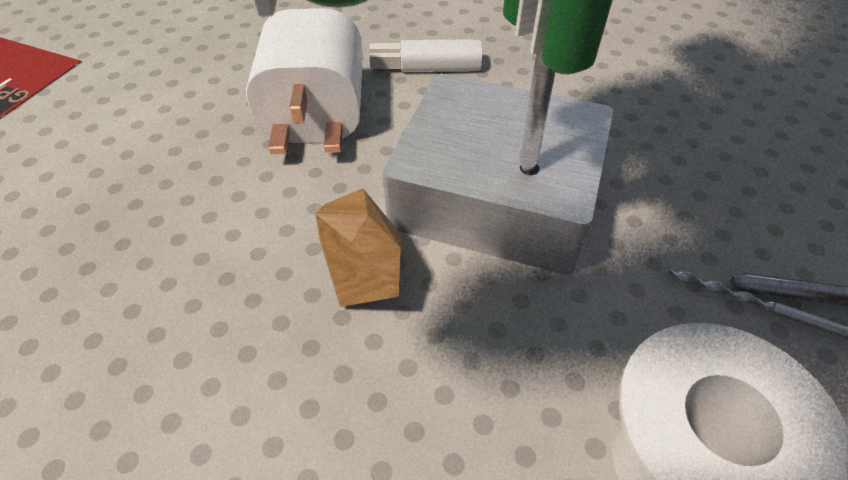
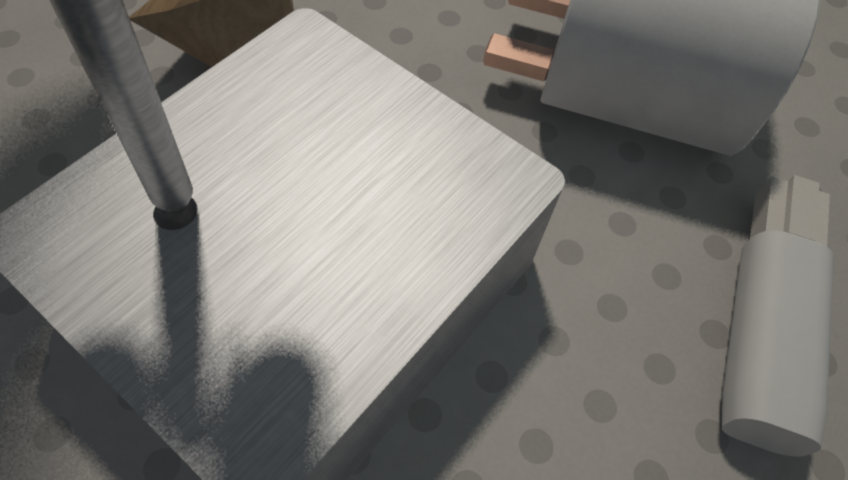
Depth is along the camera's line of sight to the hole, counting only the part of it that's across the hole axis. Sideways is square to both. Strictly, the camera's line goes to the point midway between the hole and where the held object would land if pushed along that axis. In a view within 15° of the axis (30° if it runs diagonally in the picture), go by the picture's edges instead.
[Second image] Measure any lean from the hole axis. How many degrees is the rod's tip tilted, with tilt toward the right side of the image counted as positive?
-2.4°
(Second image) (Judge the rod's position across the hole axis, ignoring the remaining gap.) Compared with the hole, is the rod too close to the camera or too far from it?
Too far
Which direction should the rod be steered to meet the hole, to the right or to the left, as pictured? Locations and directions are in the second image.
It should be steered to the left.
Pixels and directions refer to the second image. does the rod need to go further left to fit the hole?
yes
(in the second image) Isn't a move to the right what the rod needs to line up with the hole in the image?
No
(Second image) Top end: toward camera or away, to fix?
away
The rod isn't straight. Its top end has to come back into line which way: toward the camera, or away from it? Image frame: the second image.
away
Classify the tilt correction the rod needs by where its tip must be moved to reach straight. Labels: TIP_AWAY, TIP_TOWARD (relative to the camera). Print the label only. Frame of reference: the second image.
TIP_TOWARD
